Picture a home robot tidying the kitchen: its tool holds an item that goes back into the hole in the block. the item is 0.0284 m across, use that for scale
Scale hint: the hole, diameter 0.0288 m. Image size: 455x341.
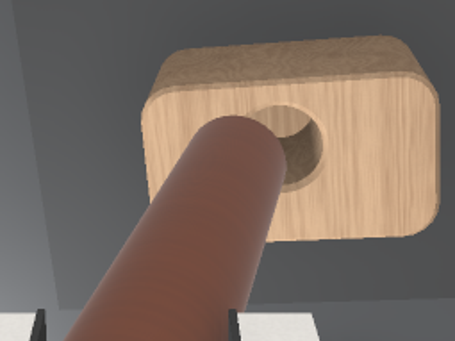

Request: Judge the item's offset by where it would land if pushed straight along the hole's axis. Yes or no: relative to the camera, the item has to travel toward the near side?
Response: No

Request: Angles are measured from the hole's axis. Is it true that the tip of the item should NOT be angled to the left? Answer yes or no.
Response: no

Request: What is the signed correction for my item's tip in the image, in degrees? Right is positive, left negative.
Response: -7°

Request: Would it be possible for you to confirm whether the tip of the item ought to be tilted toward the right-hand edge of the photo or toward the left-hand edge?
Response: It ought to be tilted toward the left-hand edge.

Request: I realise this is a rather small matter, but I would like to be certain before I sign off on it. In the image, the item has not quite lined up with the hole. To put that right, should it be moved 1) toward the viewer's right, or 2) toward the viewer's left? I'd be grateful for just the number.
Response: 1

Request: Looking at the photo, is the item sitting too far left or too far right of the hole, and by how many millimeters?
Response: Too far left, 13 mm
